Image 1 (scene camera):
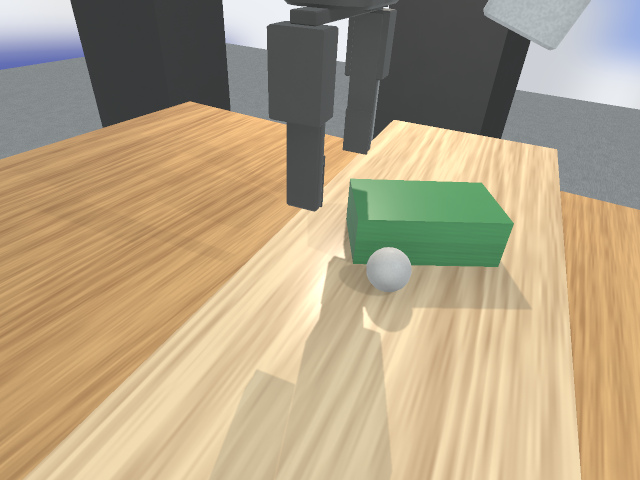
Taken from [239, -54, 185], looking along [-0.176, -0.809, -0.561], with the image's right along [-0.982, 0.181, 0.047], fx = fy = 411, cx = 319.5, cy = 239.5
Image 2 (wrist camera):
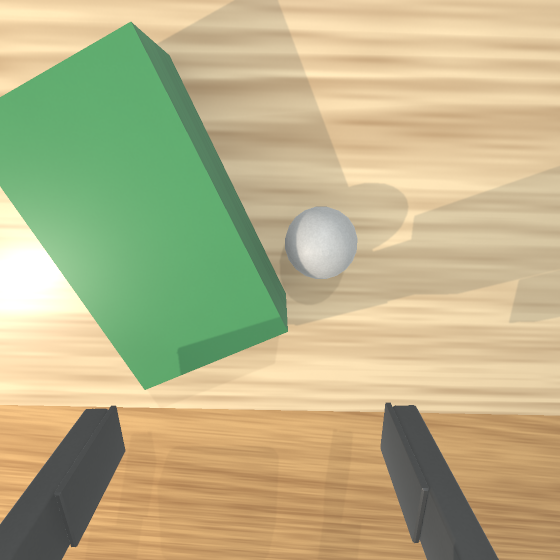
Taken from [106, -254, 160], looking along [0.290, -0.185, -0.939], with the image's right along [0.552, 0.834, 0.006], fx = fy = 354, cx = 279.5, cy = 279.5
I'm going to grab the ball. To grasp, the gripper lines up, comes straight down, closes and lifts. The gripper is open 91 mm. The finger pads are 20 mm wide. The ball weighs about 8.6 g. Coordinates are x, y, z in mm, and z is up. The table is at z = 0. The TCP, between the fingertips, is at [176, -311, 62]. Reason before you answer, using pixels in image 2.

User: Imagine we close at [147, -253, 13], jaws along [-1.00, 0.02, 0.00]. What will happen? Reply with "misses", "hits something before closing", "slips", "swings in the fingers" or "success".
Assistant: Open fingertips: [274, 137] and [381, 317]
Their height above the table: 13 mm
Way in: clear.
The fingers overlap it by 17 mm from their tips.
Width at the pads: 29 mm
Once gripped, the pads press on it head-on.
Weight: about 8.6 g
Center of mass: [320, 243], 6 mm horizontally from the middle of where it's gripped
The pads can hold that.
Answer: success
